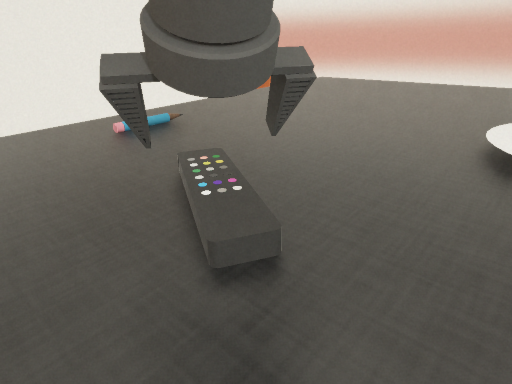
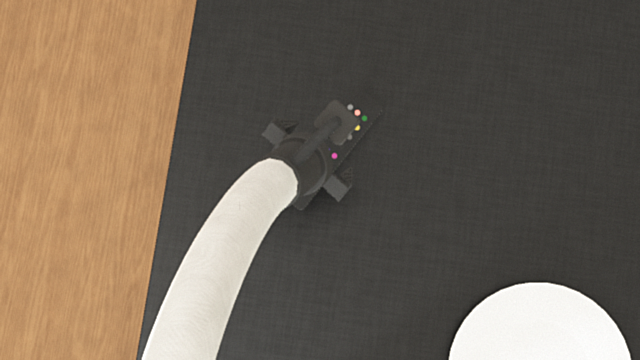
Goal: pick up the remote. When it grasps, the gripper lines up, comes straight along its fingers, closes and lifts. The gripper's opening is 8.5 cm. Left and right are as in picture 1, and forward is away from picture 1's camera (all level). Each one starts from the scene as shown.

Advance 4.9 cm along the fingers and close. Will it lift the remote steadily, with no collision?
Yes.

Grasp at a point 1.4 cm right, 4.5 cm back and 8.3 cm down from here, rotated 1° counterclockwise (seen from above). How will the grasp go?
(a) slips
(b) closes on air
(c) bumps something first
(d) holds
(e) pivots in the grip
c

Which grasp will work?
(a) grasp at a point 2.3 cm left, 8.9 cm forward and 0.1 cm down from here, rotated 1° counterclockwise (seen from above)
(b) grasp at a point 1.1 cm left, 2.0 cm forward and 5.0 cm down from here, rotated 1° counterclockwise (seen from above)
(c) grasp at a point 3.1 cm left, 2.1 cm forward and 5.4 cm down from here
(b)

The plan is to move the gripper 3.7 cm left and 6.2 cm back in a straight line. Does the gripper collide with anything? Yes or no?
No

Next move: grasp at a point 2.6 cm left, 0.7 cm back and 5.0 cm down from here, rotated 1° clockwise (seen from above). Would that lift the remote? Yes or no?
No

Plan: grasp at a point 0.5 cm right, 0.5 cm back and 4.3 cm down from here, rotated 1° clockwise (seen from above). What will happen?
It's held firmly, and lifts cleanly.

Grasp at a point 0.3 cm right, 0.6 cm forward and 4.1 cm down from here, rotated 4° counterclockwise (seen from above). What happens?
It's held firmly, and lifts cleanly.

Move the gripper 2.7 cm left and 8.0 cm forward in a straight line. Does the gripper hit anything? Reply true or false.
false

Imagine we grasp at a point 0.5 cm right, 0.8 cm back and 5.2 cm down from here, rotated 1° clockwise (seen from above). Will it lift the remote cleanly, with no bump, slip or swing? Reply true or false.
true

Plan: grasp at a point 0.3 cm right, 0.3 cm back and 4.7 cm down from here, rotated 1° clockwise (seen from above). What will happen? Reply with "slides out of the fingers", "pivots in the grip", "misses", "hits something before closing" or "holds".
holds

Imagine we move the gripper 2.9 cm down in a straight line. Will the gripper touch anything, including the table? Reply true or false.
false
